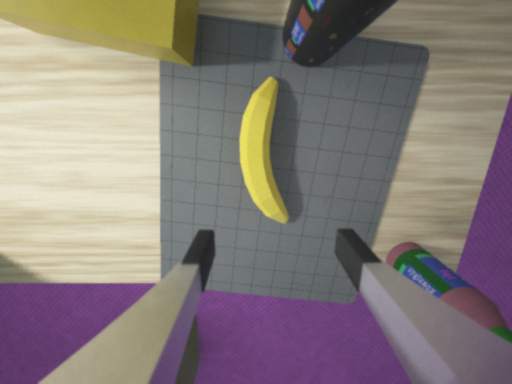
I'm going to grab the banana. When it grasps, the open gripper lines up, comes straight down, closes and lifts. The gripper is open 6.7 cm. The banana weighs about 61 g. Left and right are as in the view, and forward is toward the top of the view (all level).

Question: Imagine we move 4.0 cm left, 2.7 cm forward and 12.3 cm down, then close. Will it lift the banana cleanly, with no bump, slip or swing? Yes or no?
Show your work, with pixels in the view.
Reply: Open fingertips: (195, 159) and (260, 158)
Their height above the table: 0.6 cm
Way in: a finger hits the banana at (262, 161).
Answer: No
